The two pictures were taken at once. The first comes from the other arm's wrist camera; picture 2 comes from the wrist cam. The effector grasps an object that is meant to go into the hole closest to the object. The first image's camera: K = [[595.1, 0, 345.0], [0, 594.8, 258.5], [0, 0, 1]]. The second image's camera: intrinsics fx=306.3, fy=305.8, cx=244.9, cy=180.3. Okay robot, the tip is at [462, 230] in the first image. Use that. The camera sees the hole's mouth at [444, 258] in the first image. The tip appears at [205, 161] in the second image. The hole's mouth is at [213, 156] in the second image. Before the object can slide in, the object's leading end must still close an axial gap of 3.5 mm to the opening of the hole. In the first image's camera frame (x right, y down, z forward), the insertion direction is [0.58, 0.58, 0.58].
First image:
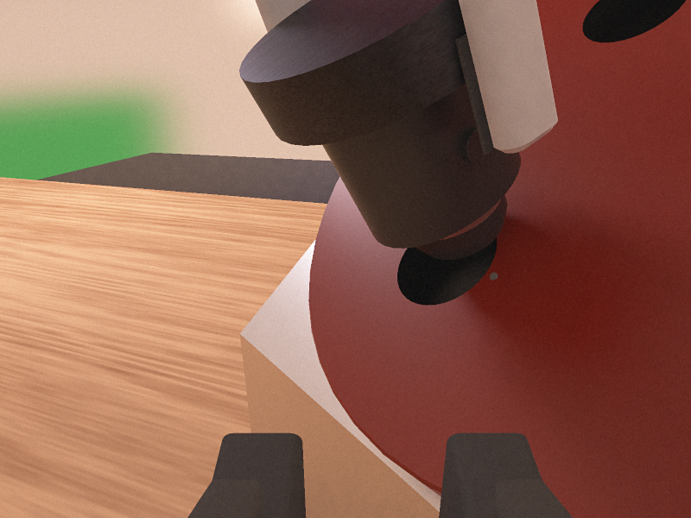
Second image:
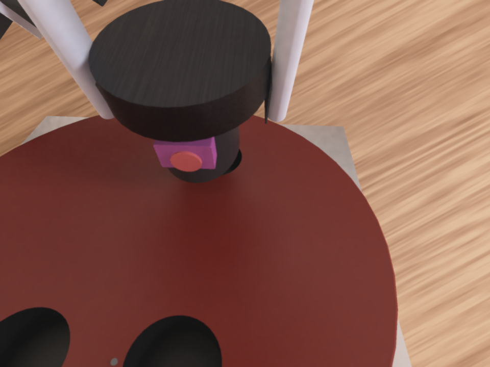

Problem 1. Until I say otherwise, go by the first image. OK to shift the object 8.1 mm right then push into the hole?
No. That move goes the wrong way. Swing the object's tail end 11° left and 4° to the near side, pivoting on its tip. Shift the object 8.1 mm left. Then guide it straight in.
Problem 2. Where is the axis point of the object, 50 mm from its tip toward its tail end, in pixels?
[386, 61]
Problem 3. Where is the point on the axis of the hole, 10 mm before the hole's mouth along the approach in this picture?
[426, 235]
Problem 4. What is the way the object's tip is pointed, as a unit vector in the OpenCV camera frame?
[0.44, 0.72, 0.54]
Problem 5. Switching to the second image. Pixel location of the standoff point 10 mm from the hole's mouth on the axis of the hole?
[211, 141]
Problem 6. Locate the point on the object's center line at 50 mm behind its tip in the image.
[188, 77]
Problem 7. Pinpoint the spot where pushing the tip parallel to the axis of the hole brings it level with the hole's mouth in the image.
[205, 166]
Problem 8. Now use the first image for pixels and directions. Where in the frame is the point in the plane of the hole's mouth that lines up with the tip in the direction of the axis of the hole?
[468, 238]
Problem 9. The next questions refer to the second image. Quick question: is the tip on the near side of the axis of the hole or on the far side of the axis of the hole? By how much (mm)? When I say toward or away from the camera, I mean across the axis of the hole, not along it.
near side, 6.9 mm
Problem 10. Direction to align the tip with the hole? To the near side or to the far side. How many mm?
far side, 6.9 mm
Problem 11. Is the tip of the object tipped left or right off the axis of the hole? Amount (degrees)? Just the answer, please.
right, 3°
